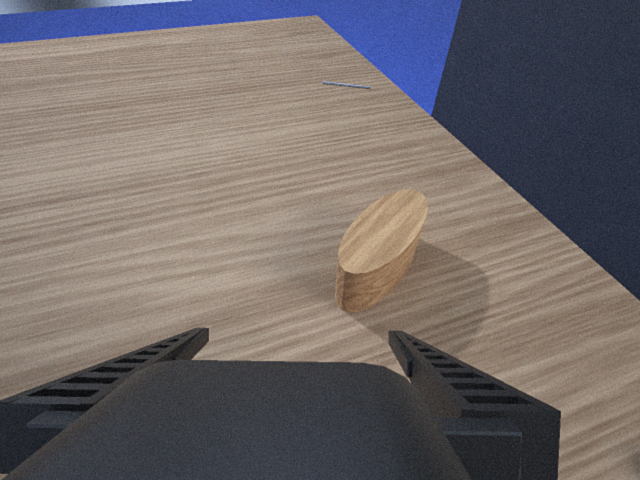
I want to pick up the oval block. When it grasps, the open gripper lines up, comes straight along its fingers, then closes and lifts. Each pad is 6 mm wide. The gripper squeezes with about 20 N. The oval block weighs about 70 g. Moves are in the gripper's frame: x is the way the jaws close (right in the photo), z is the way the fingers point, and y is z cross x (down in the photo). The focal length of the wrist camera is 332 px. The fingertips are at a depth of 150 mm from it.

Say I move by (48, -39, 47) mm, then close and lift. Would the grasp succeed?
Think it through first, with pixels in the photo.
Open fingertips: (317, 243) and (455, 245)
Their height above the table: 48 mm
Way in: clear.
Between the pads: nothing. They close 4 mm short of it.
Answer: No.
